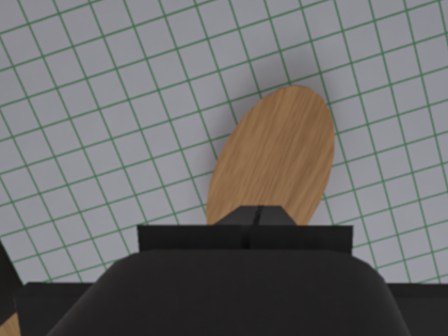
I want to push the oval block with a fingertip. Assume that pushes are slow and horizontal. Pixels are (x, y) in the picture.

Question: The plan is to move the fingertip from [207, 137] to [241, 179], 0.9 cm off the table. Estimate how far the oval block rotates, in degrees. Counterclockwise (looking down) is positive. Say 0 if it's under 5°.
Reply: 20
